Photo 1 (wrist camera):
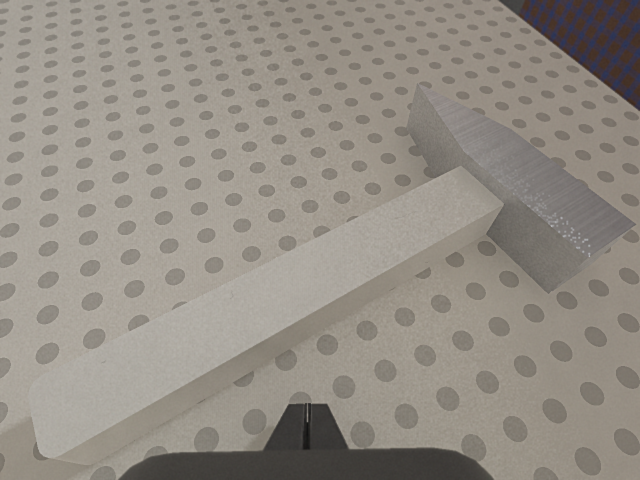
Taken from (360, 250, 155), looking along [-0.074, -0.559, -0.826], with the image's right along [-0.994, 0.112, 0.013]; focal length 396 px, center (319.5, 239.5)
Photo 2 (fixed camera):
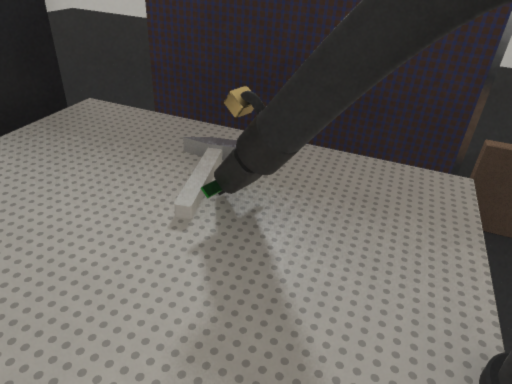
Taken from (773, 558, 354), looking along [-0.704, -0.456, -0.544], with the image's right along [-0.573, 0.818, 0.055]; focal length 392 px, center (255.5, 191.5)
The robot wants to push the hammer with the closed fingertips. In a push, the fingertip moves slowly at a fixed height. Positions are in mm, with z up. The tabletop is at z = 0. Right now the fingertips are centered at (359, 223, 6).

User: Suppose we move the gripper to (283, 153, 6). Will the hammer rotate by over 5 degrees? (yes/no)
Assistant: yes
